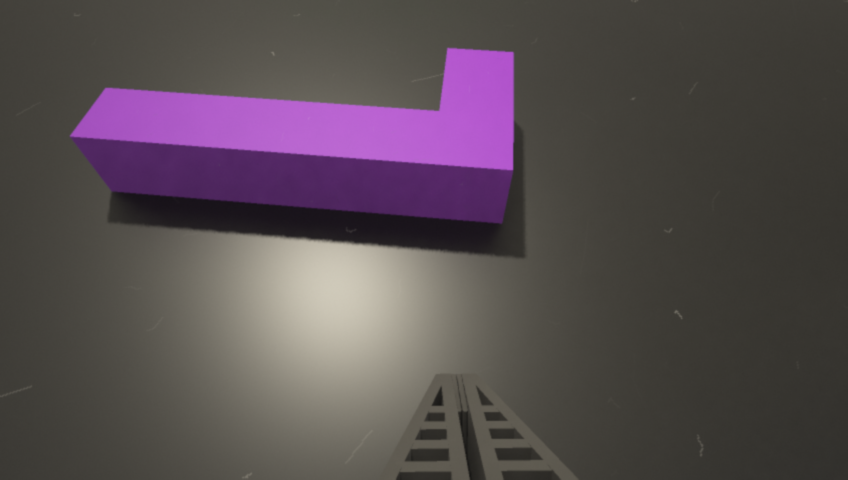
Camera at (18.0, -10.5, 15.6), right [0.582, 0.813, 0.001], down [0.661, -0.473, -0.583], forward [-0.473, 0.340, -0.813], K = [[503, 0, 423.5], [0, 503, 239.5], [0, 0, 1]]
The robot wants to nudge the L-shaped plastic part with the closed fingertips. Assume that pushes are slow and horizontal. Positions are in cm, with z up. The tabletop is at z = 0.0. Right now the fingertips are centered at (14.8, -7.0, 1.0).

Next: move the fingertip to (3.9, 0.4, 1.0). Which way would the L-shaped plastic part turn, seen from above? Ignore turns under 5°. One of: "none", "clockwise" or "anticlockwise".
anticlockwise

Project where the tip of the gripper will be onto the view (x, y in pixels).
(439, 104)

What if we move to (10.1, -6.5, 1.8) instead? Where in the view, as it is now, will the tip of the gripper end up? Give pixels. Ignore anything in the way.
(380, 267)

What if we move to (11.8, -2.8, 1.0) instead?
(499, 262)

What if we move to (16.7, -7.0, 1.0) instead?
(499, 459)

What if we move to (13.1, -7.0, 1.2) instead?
(422, 355)
